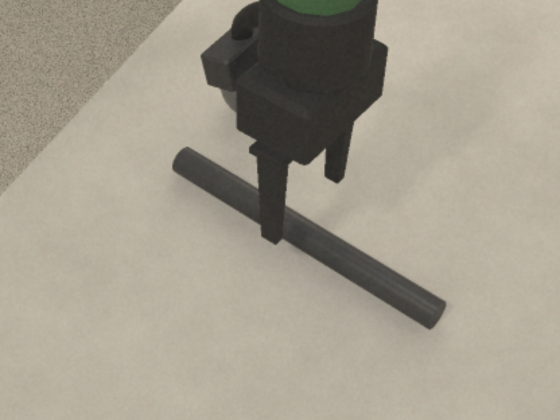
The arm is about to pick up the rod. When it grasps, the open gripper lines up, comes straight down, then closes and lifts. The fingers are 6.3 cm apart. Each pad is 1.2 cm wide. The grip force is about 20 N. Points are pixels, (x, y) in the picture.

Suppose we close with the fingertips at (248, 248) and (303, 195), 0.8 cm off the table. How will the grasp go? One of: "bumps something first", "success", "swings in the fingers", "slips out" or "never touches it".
success
